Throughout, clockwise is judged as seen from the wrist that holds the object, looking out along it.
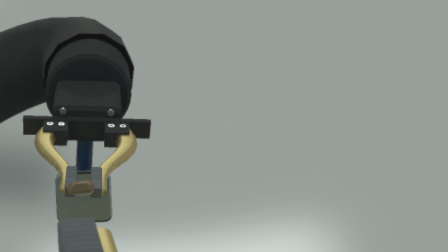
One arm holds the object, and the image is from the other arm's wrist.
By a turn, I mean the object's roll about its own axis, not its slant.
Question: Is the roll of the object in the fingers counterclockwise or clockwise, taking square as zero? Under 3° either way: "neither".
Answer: Clockwise
